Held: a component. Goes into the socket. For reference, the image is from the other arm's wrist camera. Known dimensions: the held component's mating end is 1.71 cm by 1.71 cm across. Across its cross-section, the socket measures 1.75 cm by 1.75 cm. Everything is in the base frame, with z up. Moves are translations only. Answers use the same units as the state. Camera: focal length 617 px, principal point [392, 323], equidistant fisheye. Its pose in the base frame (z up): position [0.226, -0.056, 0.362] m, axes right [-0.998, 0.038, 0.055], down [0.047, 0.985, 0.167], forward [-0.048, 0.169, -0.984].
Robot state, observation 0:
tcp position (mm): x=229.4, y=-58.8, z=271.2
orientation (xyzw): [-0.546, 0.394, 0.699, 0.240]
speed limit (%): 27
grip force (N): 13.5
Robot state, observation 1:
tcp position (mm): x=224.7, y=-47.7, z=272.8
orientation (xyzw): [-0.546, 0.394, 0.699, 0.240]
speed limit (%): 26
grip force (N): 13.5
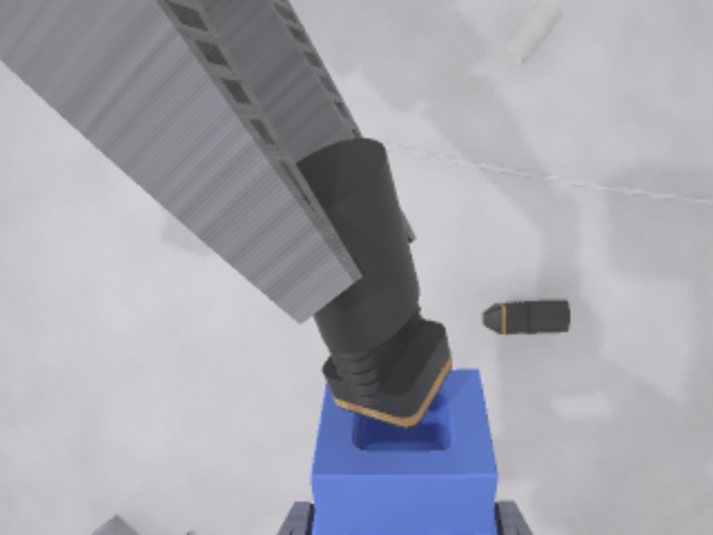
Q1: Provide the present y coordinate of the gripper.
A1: -47.7
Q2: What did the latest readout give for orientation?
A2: [-0.546, 0.394, 0.699, 0.240]
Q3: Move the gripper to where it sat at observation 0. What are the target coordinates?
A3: x=229.4, y=-58.8, z=271.2
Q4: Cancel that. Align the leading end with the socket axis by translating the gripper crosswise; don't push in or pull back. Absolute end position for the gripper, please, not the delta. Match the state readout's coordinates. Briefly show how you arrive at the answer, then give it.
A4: Now at x=224.7, y=-47.7, z=272.8
Move by x=0.0, y=0.0, z=0.1
x: 224.7 + 0.0 = 224.7
y: -47.7 + 0.0 = -47.7
z: 272.8 + 0.1 = 272.9
Answer: x=224.7, y=-47.7, z=272.9
